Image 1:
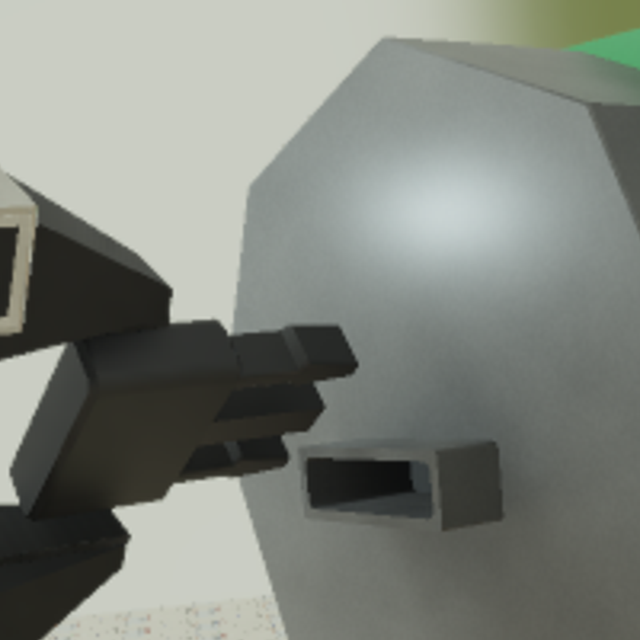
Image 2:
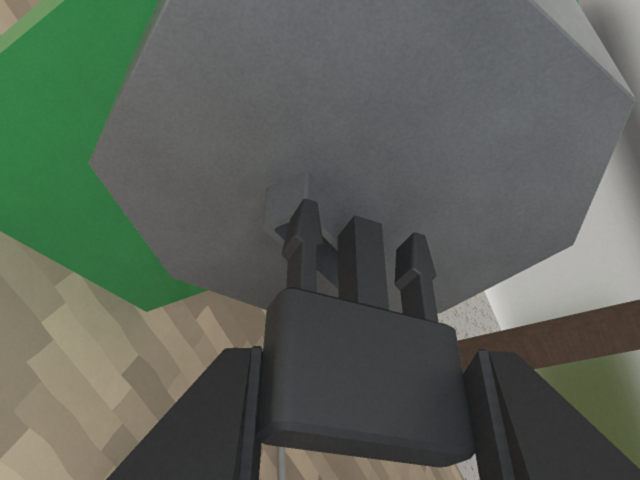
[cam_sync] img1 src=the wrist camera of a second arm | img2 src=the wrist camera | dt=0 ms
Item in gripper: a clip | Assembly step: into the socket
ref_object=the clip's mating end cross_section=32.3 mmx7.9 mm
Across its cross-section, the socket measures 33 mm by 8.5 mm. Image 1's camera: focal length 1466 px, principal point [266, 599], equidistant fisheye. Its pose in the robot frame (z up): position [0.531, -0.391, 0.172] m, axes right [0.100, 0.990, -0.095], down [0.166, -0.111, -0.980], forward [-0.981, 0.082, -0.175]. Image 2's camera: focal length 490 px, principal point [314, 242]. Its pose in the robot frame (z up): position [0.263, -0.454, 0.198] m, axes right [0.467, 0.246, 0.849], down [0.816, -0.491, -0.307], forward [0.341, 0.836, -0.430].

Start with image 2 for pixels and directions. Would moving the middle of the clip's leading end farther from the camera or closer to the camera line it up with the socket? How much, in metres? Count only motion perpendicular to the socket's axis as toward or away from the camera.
0.0151 m farther
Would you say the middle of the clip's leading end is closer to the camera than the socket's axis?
yes
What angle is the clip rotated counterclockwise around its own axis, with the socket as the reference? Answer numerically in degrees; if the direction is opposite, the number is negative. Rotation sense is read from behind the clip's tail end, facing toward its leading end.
+34
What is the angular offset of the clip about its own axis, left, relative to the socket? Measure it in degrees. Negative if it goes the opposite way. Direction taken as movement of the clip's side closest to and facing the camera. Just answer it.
+34
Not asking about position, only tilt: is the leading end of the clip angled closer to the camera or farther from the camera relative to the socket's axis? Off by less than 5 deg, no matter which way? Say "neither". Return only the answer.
neither
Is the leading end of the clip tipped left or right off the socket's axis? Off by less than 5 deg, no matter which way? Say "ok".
ok
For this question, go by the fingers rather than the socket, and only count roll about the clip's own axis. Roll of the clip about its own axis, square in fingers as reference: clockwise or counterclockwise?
clockwise
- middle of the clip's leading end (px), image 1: [310, 398]
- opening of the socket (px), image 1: [365, 486]
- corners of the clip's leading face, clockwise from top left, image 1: [338, 323], [359, 364], [283, 468], [265, 429]
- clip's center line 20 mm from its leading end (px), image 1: [199, 412]
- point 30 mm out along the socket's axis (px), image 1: [196, 514]
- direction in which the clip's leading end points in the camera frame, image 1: [0.85, -0.17, 0.51]
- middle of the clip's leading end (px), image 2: [359, 228]
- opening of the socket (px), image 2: [325, 259]
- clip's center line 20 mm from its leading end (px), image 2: [363, 310]
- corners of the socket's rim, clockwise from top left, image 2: [271, 228], [303, 216], [372, 285], [343, 294]
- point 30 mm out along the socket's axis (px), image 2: [325, 379]
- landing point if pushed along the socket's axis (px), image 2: [358, 219]
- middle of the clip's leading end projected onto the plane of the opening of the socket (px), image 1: [322, 397]
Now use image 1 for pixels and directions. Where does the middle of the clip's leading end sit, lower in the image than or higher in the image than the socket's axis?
higher
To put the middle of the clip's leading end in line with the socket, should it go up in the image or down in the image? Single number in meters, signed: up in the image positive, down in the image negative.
-0.0148
